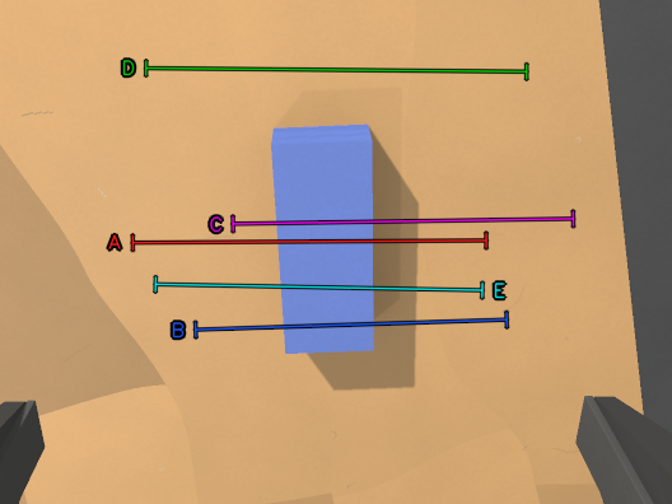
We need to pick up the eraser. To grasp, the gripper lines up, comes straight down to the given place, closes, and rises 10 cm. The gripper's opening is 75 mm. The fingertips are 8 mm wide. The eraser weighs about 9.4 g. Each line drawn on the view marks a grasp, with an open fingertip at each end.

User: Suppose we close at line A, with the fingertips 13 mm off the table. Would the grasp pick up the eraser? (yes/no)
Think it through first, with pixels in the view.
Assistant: Open fingertips: (132, 242) and (486, 240)
Way in: clear.
Between the pads: nothing. They close 2 mm short of it.
Answer: no
